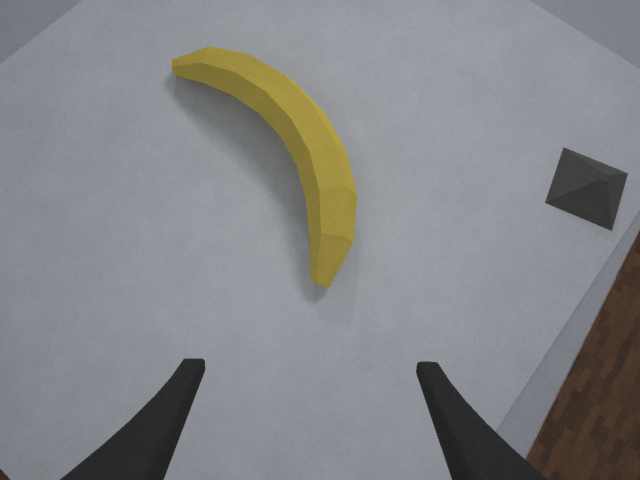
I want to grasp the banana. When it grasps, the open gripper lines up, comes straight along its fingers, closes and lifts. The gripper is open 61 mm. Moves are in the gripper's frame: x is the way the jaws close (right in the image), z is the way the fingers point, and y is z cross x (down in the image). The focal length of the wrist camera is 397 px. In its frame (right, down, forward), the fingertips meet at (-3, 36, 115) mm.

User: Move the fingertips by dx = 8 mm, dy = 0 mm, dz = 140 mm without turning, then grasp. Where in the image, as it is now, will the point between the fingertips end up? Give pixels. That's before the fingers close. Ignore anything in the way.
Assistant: (326, 224)

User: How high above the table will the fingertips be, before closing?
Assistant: 9 mm

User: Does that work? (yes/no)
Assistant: yes
